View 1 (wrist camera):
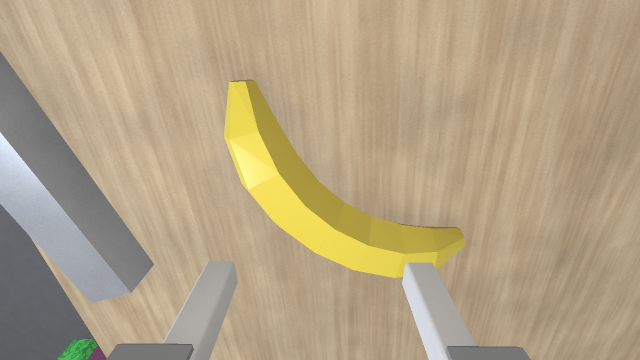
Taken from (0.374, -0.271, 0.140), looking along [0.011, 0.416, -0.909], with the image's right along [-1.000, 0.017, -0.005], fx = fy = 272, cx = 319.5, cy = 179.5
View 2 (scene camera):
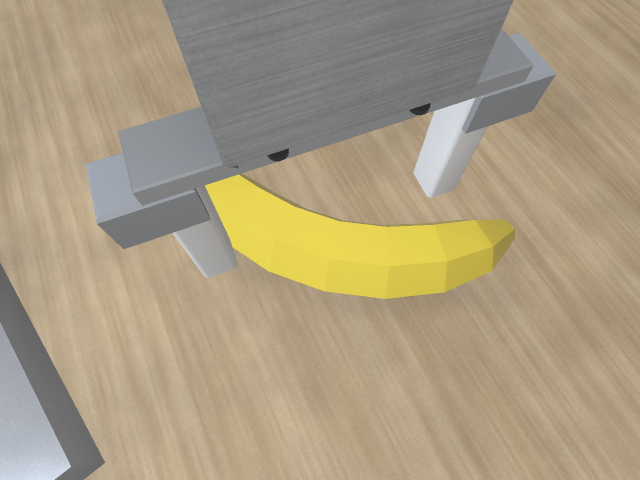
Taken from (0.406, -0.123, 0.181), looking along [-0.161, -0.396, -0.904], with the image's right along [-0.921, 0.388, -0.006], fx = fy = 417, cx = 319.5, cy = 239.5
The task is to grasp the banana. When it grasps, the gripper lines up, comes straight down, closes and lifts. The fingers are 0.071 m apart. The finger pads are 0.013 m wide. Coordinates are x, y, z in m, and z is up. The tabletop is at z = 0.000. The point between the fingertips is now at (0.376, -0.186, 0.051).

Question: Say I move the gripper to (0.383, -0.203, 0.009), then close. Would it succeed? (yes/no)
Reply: yes

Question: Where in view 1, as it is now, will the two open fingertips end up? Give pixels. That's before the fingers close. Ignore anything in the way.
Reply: (241, 192) and (372, 193)

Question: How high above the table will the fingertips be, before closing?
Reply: 0.009 m
